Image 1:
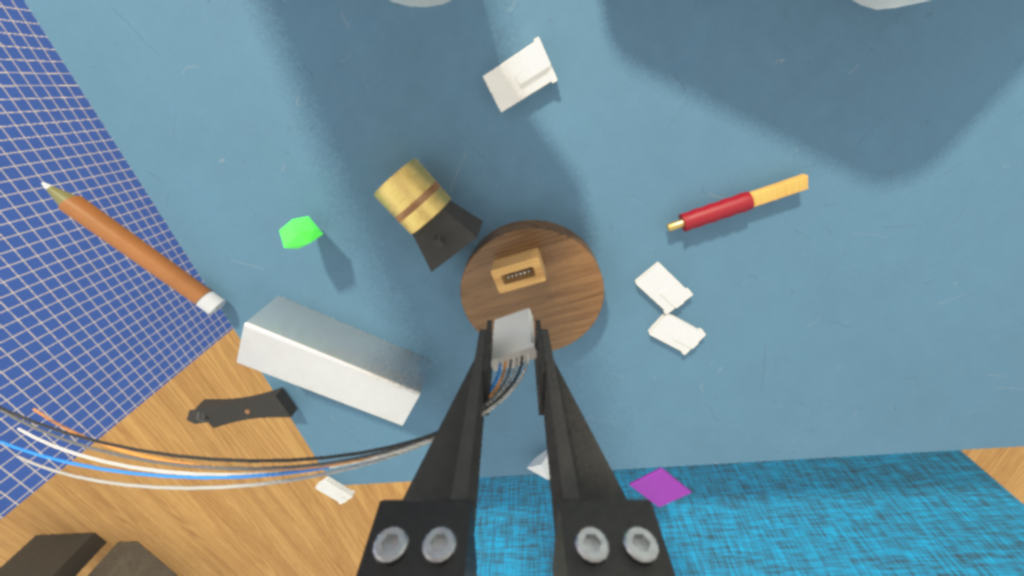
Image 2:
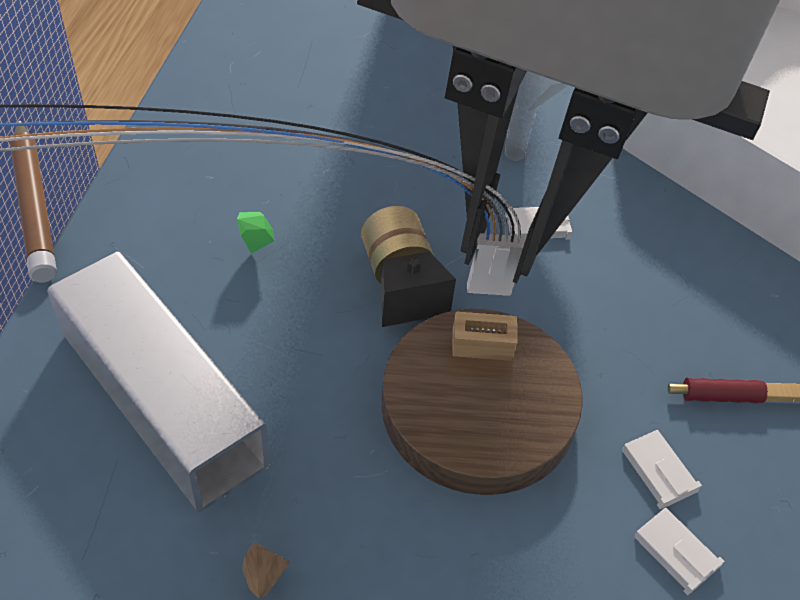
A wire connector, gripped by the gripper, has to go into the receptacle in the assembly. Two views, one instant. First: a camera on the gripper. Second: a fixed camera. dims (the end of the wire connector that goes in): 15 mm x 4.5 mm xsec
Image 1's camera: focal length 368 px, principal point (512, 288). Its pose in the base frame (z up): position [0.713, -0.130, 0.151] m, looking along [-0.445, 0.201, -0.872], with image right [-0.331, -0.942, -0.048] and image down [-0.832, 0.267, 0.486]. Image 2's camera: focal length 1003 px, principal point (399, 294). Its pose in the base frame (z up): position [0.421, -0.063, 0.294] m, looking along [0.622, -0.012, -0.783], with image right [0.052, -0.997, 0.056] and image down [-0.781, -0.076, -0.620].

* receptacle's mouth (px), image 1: (518, 275)
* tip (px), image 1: (513, 318)
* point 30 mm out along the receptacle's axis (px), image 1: (515, 311)
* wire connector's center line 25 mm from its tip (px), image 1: (513, 358)
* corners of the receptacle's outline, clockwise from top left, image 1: (500, 275), (532, 266), (536, 275), (504, 285)
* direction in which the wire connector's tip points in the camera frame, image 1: [0.00, -0.47, 0.88]
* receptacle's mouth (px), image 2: (486, 327)
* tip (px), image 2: (488, 289)
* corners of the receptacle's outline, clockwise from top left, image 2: (465, 320), (507, 323), (507, 334), (464, 331)
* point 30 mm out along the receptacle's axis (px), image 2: (497, 275)
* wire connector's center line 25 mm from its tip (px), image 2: (502, 241)
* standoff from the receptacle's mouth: 27 mm
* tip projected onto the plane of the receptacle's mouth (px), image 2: (479, 336)
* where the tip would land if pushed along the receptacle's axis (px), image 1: (516, 285)

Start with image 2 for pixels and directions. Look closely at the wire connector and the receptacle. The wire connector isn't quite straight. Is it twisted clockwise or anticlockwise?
anticlockwise

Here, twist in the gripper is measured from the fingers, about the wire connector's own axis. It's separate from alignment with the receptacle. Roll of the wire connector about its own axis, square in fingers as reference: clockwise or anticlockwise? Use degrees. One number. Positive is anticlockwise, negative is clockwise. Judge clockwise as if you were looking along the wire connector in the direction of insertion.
22

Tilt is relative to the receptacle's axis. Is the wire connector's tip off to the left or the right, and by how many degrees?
The left, 3°

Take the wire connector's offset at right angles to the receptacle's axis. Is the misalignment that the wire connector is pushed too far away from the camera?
No

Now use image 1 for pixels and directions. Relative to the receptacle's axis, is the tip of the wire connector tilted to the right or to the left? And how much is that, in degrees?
left, 3 degrees
